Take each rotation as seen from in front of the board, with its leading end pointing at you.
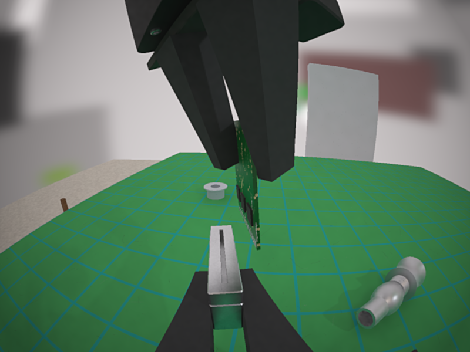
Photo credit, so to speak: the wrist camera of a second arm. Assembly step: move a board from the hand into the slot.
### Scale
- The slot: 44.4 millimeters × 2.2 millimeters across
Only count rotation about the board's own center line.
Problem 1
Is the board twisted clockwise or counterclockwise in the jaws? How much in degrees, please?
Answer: 27° counterclockwise
